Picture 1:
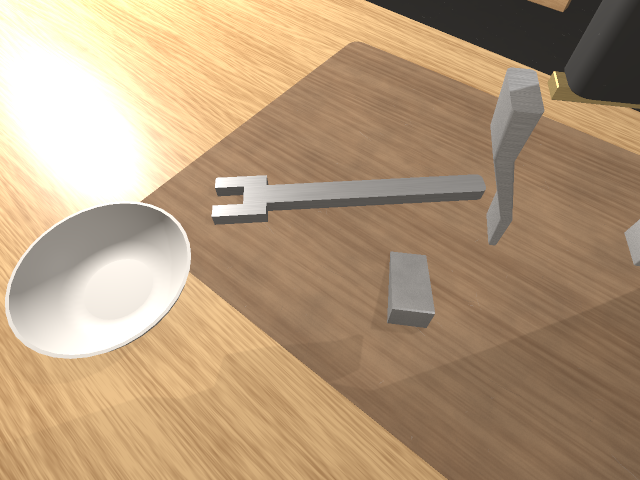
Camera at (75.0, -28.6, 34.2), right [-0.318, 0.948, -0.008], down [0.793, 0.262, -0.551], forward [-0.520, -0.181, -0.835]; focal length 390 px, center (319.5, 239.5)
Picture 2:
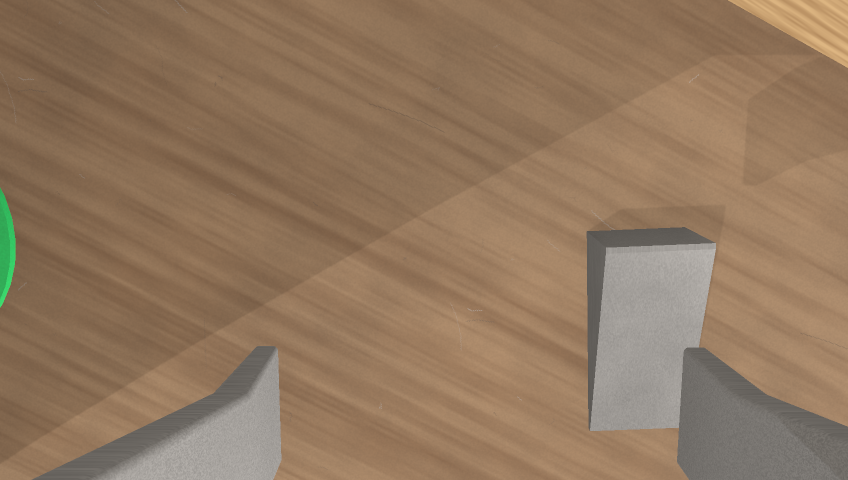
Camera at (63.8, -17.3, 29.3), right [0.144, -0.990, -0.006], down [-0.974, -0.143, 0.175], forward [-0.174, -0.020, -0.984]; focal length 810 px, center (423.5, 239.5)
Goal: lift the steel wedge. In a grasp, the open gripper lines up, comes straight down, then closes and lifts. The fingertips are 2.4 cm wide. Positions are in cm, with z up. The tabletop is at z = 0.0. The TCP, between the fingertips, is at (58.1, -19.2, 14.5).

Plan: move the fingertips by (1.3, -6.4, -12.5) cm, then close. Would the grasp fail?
No.

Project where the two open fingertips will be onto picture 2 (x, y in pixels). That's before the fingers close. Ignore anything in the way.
(535, 259) and (759, 259)

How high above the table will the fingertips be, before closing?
2.0 cm
